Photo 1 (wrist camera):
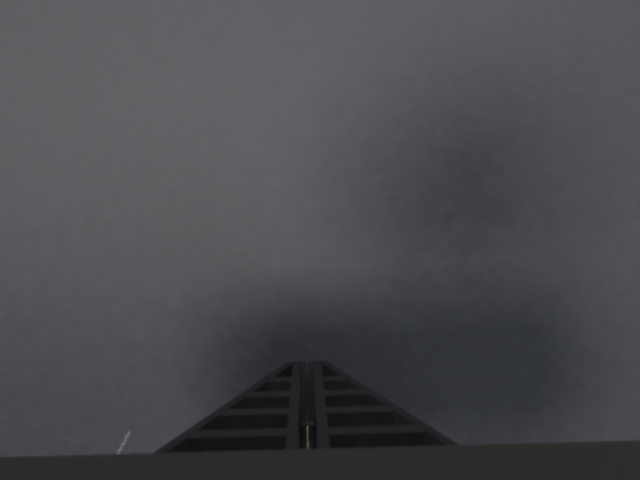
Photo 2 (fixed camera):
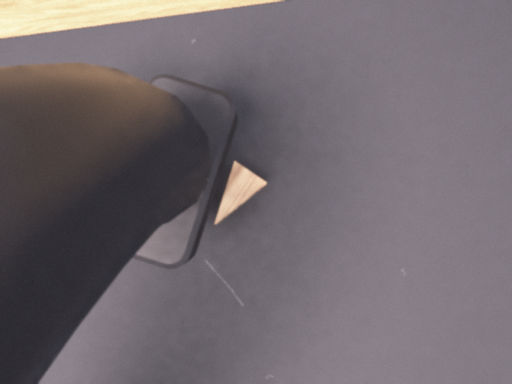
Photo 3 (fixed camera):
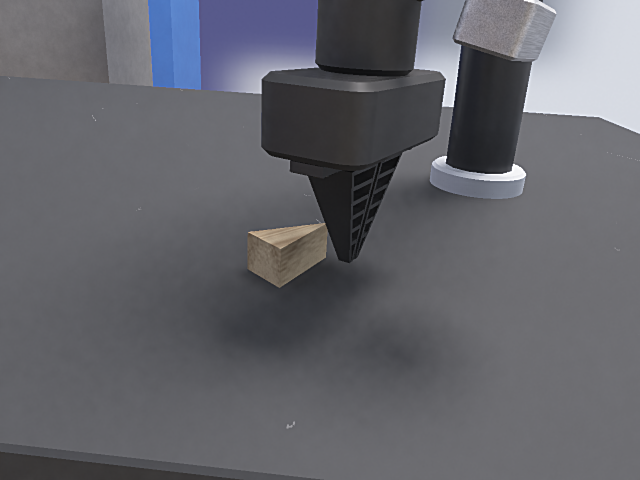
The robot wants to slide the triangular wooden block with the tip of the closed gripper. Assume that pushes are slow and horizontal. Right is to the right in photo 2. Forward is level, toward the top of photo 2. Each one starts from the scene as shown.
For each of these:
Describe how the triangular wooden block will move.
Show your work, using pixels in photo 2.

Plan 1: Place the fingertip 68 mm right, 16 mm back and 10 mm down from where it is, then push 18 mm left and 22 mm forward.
Center of mass: (239, 190)
Path: (274, 202) to (253, 175)
Looking along the push, its line passes 17 mm right of the center of mass.
Pushing on the right turns it counterclockwise.
Answer: It slides, and turns counterclockwise by about 40° (seen from above).

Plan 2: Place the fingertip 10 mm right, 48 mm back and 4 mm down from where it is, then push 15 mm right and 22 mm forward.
Center of mass: (239, 190)
Path: (203, 241) to (222, 215)
The line of the push goes through the center of mass.
That leaves almost no lever to turn it.
Answer: It slides along with almost no turn.
